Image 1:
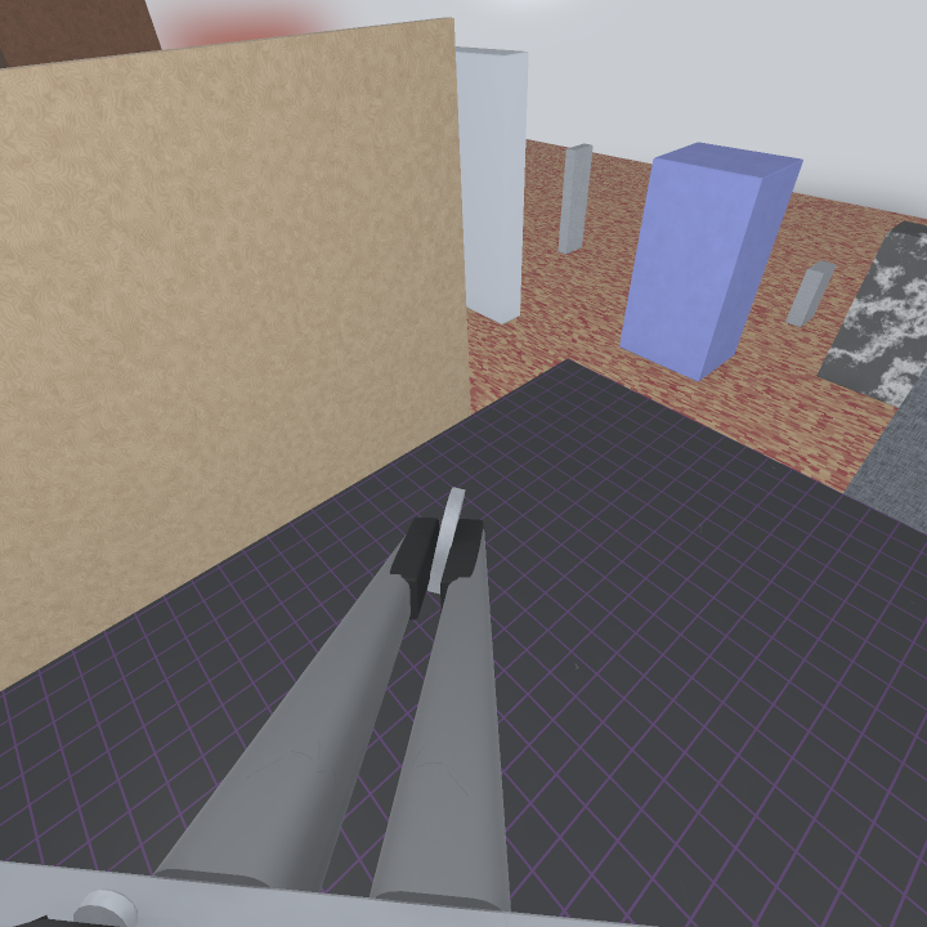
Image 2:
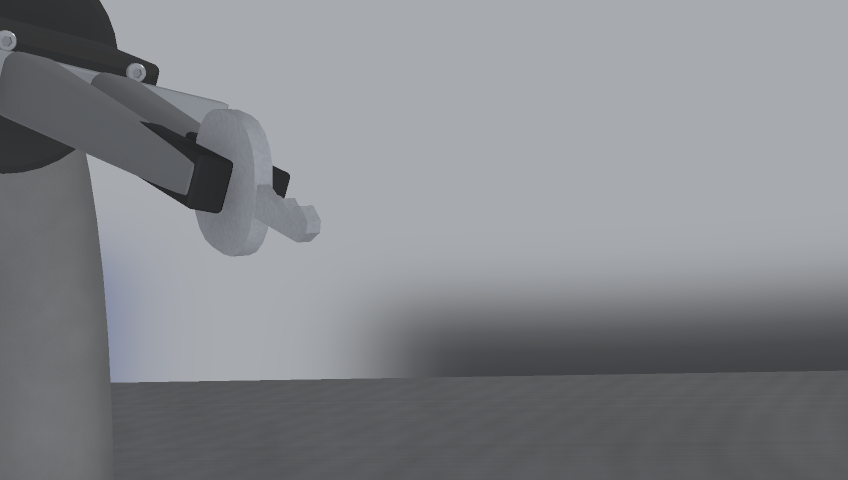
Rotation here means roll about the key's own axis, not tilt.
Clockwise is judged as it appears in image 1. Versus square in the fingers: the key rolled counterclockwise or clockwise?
clockwise
